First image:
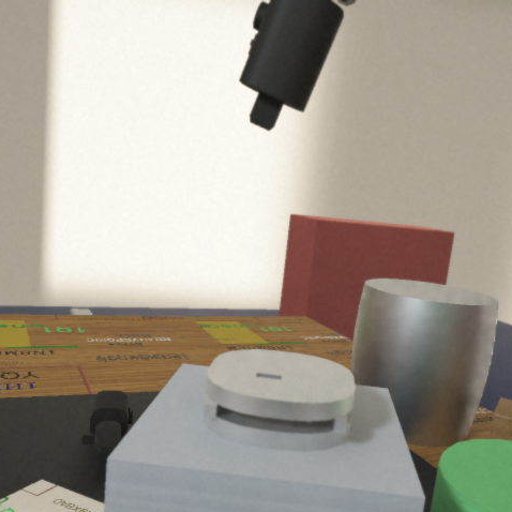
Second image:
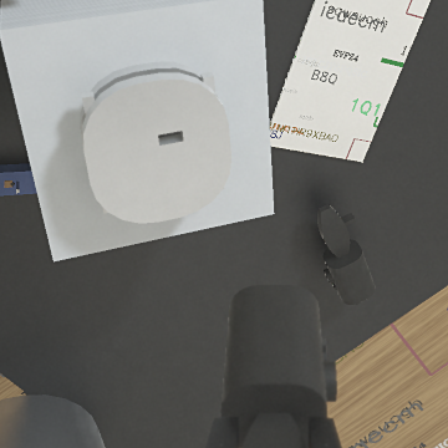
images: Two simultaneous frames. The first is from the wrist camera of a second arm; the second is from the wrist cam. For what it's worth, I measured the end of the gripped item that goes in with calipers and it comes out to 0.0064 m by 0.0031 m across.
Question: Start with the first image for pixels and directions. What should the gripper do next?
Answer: Tilt the gripped item's rear end 16.9 degrees left and 3.3 degrees away from the camera, pivoting on its tip. Roll it 2.8 degrees counterclockwise, as seen from its rear end. Shift the gripped item 9 mm right and 5 mm towards the camera. Then guide it straight in.
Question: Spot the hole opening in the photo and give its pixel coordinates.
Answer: (269, 376)
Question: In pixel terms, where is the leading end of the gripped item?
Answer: (259, 127)
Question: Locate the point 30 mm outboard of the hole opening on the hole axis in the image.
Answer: (281, 262)
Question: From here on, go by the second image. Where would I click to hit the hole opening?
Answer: (170, 138)
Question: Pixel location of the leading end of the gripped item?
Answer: (274, 290)
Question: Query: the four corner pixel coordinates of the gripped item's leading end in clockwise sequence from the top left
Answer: (261, 286), (286, 286), (286, 295), (261, 295)
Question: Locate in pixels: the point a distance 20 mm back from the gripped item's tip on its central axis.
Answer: (274, 365)
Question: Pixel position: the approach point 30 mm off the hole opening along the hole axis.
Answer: (193, 197)
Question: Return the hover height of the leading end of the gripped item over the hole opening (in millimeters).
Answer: 63
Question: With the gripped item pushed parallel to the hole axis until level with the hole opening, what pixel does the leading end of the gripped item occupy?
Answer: (206, 144)
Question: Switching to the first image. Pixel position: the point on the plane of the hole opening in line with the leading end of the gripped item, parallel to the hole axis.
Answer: (235, 367)
